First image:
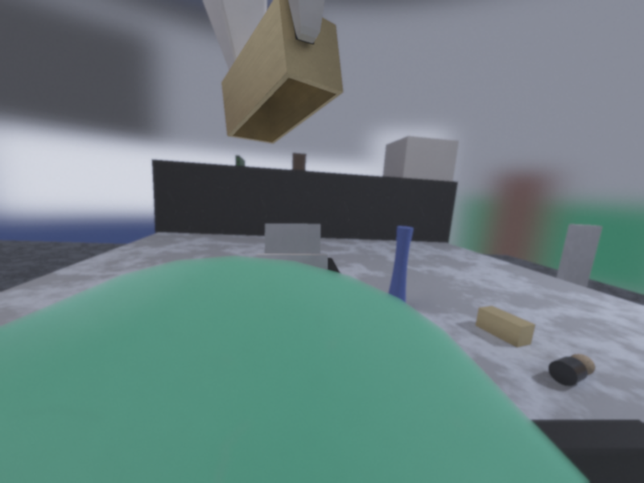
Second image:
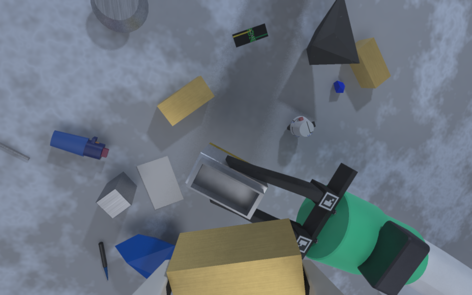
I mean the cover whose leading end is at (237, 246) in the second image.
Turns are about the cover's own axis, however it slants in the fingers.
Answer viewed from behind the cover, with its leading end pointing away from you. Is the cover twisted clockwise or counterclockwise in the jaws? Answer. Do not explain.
Counterclockwise
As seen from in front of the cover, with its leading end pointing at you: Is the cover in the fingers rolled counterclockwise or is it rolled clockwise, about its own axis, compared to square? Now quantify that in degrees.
Clockwise, 9.0°
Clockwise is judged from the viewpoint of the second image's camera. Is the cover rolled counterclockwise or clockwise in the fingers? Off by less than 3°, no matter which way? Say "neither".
Counterclockwise
